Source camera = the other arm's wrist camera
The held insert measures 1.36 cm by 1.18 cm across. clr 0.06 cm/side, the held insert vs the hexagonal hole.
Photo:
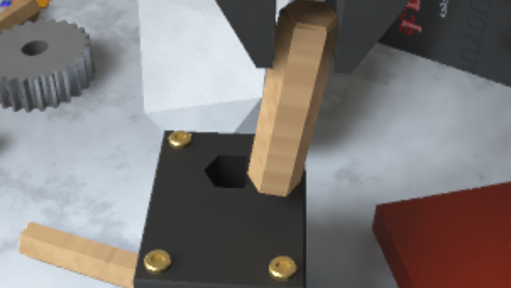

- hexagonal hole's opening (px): [230, 171]
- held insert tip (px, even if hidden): [273, 180]
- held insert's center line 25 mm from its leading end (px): [290, 106]
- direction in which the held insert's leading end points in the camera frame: [-0.10, 0.69, 0.71]
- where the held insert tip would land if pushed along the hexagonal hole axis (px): [272, 200]

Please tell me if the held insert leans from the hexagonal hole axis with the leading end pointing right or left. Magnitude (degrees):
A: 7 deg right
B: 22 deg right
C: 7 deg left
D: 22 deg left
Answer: C

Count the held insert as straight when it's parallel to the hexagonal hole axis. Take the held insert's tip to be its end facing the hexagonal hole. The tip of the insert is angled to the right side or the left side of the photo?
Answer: It is angled to the left side.

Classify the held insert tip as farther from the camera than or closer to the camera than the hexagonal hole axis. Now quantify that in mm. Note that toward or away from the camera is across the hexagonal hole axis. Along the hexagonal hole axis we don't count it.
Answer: 11 mm closer

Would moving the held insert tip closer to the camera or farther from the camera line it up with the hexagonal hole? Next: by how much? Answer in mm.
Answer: 11 mm farther

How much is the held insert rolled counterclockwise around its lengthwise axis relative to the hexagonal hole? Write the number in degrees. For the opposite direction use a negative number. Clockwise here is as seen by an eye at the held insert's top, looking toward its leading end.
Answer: -1

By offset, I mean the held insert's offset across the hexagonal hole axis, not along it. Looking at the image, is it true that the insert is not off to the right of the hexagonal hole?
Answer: No

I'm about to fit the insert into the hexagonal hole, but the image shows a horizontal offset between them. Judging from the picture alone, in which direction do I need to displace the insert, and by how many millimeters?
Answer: Left, 11 mm.
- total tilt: 8 deg
